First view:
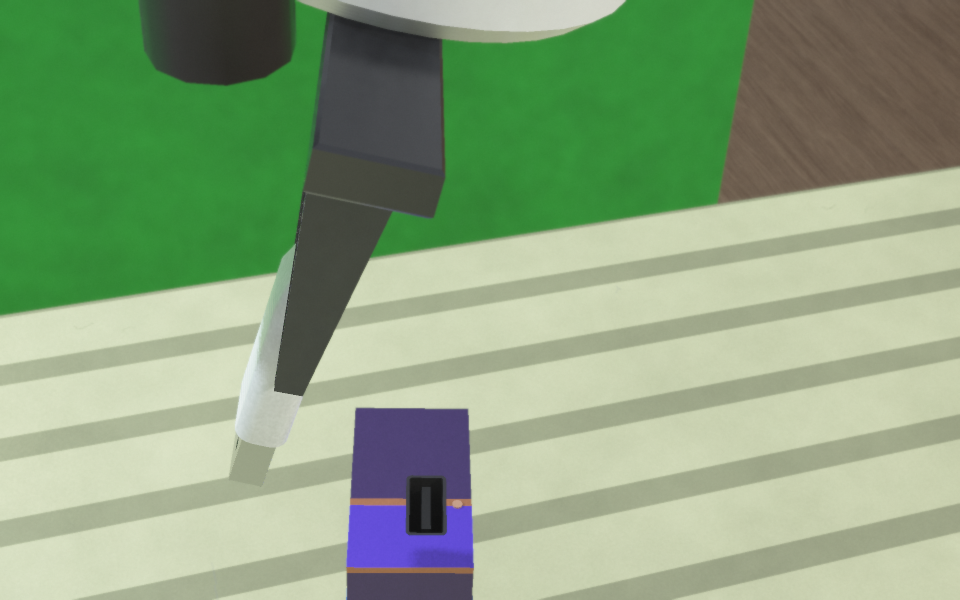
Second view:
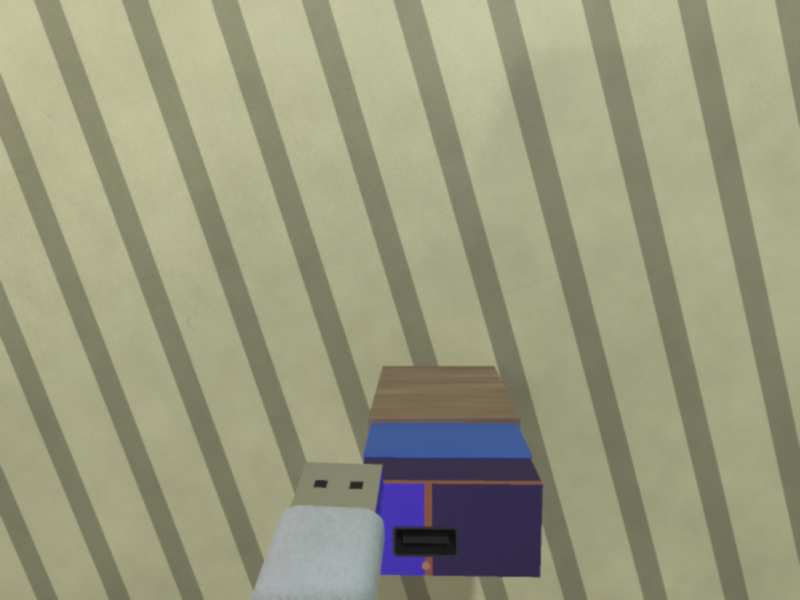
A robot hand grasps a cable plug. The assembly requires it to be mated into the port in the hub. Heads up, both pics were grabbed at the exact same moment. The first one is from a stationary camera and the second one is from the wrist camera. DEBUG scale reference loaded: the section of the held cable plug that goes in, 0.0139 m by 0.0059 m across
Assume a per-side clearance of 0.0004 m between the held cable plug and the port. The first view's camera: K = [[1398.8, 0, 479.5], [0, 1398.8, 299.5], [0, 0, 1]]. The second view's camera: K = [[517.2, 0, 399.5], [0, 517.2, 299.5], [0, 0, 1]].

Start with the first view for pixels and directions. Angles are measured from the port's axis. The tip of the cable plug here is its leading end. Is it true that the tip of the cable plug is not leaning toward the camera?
Yes
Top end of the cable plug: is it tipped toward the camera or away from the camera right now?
toward
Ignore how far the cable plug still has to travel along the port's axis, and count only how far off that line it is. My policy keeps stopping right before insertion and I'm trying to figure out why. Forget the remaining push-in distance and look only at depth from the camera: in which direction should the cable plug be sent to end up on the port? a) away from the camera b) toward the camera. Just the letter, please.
a
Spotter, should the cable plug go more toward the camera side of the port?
No
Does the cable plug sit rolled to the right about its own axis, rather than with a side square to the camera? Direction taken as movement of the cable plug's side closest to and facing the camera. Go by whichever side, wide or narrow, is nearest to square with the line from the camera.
yes
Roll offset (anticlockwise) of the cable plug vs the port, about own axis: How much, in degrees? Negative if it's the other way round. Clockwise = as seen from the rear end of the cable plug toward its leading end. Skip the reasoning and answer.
0
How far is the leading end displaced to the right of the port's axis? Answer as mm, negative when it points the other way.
-32.5
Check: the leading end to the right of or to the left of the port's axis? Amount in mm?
left, 32.5 mm
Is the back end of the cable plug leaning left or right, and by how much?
Right, 16°
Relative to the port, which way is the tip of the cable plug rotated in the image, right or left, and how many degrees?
Left, 16 degrees
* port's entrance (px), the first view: (426, 504)
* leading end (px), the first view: (249, 454)
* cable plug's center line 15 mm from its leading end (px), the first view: (268, 396)
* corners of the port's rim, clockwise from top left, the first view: (409, 477), (442, 478), (443, 533), (409, 532)
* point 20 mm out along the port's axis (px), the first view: (428, 432)
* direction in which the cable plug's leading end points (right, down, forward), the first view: [-0.32, 0.72, 0.62]
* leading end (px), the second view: (345, 474)
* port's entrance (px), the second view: (425, 541)
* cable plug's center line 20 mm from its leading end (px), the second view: (321, 574)
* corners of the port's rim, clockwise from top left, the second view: (395, 528), (455, 529), (455, 554), (395, 554)
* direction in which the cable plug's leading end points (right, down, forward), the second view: [0.08, -0.42, 0.90]
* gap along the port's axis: 28.2 mm
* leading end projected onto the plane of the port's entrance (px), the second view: (363, 417)
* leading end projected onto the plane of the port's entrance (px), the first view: (258, 560)
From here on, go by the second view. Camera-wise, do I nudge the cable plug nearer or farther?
farther
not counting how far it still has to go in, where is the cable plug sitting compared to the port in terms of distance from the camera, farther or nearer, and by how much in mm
nearer, 29.7 mm
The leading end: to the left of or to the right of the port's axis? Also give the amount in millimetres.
left, 18.0 mm
